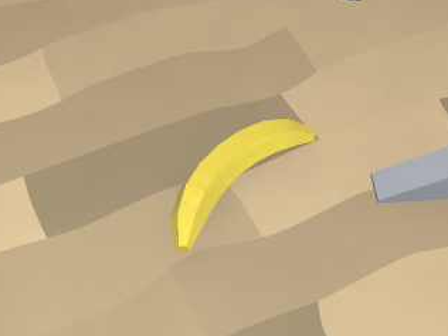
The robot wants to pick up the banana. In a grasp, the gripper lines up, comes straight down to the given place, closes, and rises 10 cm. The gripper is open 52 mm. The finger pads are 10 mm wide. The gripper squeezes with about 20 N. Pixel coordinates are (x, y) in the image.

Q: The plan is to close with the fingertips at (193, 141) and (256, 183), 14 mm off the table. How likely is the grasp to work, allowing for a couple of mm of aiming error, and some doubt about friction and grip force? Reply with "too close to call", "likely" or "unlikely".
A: too close to call
